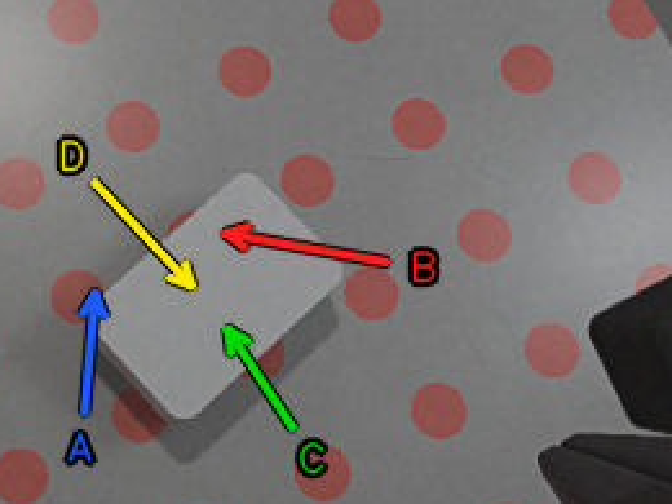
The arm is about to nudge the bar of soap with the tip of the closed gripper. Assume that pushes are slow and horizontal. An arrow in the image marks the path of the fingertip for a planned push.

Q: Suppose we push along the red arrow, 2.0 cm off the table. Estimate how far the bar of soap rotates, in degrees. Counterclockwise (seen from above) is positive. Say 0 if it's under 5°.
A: 26
